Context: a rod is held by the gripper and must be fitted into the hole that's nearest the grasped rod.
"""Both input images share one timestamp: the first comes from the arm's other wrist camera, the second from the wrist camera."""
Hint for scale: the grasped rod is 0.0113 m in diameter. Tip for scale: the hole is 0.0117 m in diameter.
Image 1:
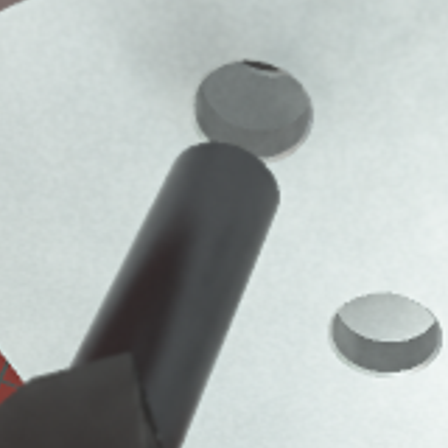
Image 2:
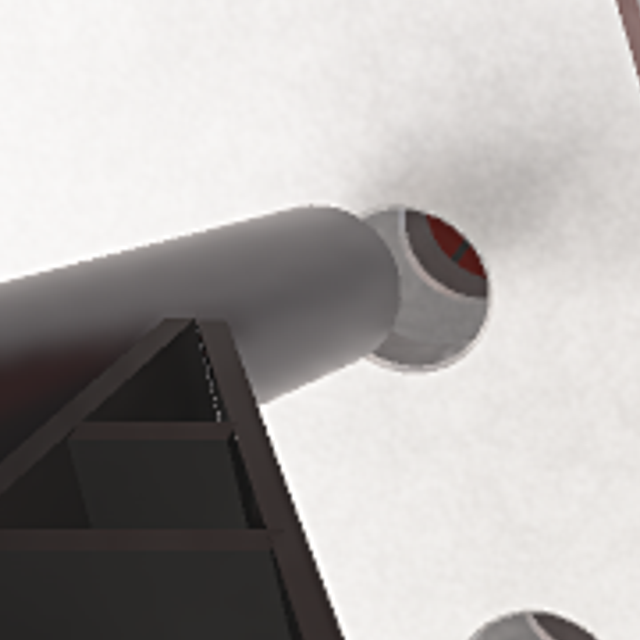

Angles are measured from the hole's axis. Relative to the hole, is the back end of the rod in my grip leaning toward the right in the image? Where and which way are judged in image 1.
No
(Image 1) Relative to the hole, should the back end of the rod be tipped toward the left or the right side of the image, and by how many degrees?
Toward the right side, 7 degrees
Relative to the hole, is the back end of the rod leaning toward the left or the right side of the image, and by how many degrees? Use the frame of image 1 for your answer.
Toward the left side, 7 degrees
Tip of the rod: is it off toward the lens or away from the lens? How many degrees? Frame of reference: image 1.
Toward the lens, 4°
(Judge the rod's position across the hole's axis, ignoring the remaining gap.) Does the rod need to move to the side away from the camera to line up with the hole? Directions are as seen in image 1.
No
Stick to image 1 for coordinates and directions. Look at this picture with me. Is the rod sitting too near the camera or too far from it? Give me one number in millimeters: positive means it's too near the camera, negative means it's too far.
-3.9 mm
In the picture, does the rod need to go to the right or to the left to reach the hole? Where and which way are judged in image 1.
It needs to go to the right.
